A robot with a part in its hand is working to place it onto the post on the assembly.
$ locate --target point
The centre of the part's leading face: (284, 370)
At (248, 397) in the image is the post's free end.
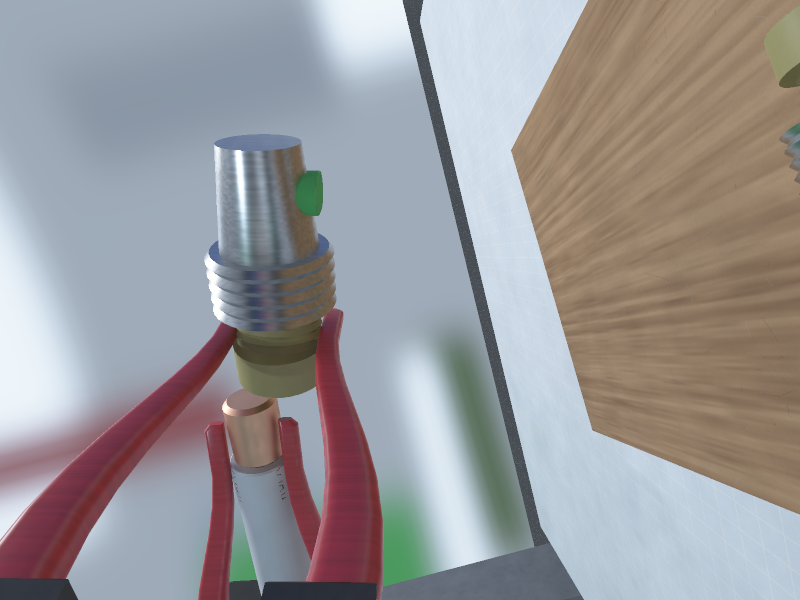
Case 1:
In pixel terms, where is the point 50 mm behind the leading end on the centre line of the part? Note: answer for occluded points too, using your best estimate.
(266, 216)
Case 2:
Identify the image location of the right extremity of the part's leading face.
(327, 362)
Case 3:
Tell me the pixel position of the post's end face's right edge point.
(271, 392)
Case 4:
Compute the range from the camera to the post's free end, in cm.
17.0 cm
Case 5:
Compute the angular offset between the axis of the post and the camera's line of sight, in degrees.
61.2°
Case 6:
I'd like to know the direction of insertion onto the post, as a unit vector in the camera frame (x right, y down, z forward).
[0.08, 0.92, 0.37]
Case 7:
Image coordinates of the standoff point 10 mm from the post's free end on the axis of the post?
(243, 369)
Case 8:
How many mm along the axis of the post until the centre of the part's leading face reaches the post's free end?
8.3 mm
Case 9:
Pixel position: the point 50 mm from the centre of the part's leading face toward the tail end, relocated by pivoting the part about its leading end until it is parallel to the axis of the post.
(255, 210)
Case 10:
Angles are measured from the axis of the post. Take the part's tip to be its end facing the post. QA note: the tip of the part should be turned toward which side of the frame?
Right
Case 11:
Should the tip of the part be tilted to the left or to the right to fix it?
The tip should be tilted to the right.
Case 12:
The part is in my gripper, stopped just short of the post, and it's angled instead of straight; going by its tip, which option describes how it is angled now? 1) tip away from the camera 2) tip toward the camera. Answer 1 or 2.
1
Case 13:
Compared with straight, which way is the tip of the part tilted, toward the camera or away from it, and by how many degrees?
Away from the camera, 8.7°
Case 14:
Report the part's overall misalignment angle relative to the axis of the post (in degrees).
9.1°
